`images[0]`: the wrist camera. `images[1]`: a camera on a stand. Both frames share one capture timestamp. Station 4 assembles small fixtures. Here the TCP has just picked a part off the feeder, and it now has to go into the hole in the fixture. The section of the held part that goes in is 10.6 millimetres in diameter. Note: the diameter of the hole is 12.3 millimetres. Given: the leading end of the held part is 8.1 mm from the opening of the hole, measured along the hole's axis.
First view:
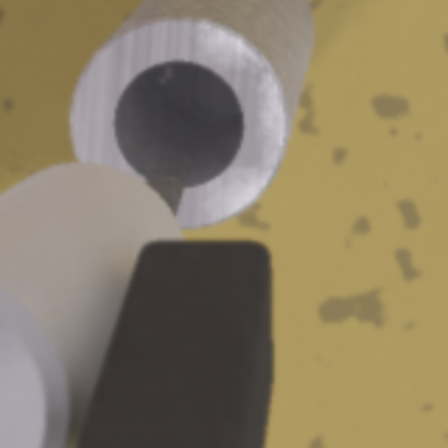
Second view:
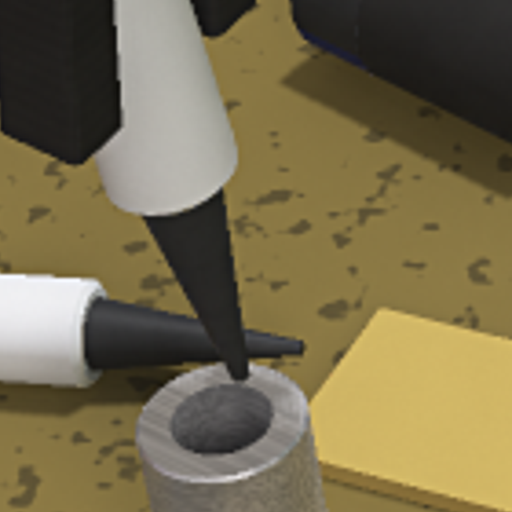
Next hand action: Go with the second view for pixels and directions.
Tilt the part's rear end 6° to the right, pivoting on its tip. Shift the part 3 mm to the left and 3 mm further from the camera. Then slide it straight in.
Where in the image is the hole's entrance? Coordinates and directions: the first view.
(179, 124)
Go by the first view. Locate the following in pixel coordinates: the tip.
(172, 188)
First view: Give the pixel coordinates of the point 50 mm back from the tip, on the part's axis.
(13, 330)
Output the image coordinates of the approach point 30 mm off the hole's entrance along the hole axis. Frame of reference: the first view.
(133, 207)
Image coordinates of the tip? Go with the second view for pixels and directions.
(241, 376)
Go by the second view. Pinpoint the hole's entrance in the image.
(221, 419)
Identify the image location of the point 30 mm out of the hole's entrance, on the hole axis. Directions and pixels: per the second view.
(182, 220)
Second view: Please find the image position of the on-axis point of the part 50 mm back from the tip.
(128, 40)
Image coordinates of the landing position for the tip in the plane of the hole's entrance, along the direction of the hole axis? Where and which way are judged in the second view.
(250, 428)
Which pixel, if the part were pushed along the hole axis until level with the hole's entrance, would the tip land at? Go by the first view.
(182, 167)
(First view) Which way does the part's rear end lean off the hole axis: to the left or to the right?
Left
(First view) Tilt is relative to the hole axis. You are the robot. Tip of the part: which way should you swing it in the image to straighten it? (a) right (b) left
b
